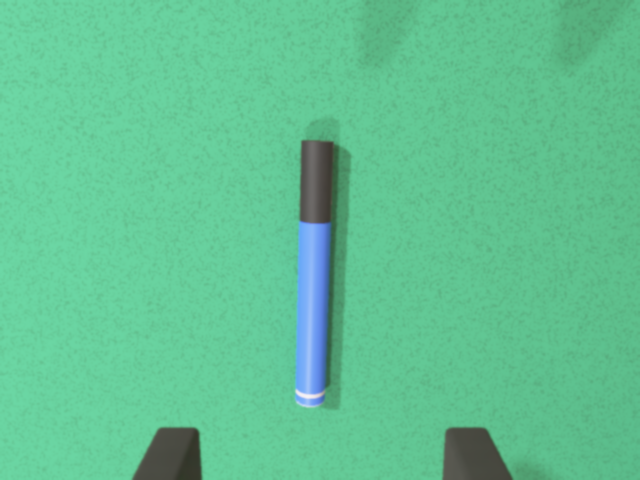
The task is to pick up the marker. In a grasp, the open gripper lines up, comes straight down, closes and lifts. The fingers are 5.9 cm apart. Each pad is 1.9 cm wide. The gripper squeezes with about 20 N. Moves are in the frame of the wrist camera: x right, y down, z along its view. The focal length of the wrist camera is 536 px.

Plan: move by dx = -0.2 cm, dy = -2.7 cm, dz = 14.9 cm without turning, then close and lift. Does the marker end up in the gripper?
Yes
